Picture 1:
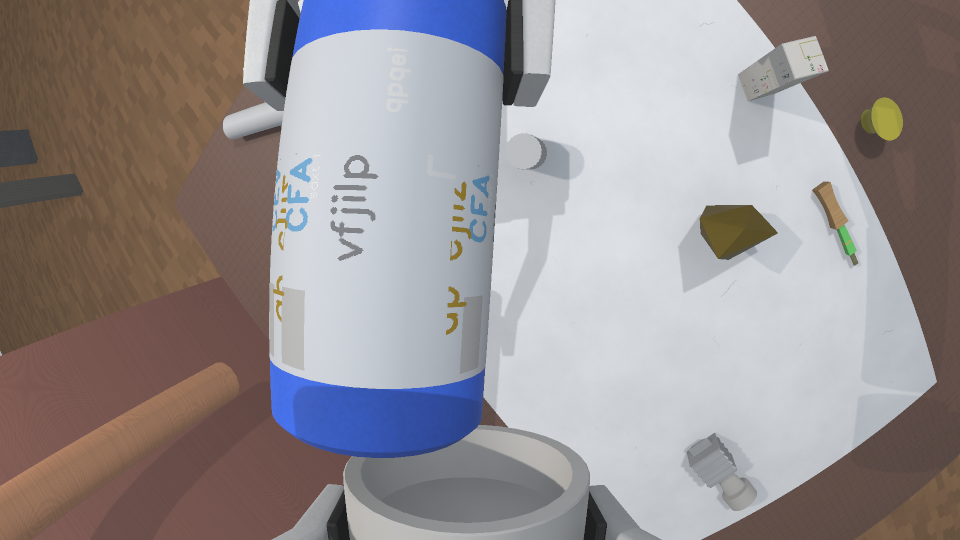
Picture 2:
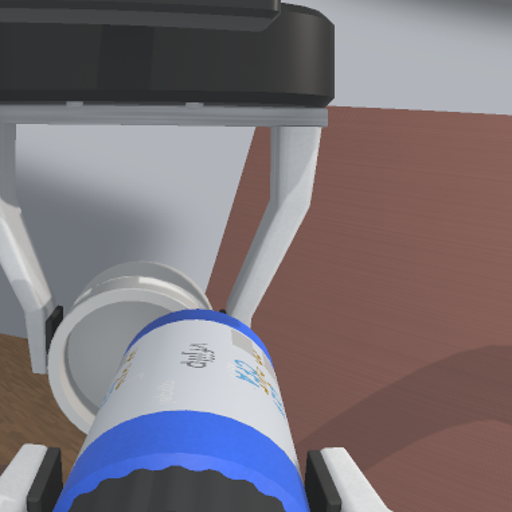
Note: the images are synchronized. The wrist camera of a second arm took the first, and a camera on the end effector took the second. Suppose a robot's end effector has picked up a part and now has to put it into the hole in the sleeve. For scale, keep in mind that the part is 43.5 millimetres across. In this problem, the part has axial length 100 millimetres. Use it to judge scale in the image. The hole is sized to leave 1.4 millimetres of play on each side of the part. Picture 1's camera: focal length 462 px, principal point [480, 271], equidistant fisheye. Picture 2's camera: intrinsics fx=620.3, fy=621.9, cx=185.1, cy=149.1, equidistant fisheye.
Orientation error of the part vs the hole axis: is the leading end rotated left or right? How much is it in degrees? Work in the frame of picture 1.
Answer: Left, 3°
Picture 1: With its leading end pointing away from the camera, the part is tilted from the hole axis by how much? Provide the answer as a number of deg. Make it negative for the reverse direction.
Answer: 1
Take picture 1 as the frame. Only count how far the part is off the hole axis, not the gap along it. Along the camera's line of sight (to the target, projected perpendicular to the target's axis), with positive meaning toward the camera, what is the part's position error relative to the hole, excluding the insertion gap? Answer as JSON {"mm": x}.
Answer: {"mm": 1.6}
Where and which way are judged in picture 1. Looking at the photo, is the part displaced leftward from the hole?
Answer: Yes
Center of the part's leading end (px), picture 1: [376, 416]
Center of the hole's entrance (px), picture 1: [466, 466]
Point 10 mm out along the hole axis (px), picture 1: [466, 425]
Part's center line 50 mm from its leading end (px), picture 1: [387, 171]
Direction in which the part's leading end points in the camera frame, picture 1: [-0.06, 1.00, 0.05]
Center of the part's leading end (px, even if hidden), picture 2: [197, 380]
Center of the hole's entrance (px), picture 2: [134, 373]
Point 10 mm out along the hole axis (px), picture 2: [131, 385]
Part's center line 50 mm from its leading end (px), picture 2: [189, 464]
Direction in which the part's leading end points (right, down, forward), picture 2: [0.05, 0.00, 1.00]
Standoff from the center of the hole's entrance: 12.8 mm
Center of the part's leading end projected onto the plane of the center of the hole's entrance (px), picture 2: [196, 364]
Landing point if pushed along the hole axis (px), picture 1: [379, 470]
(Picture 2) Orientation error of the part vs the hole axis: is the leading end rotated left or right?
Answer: Right
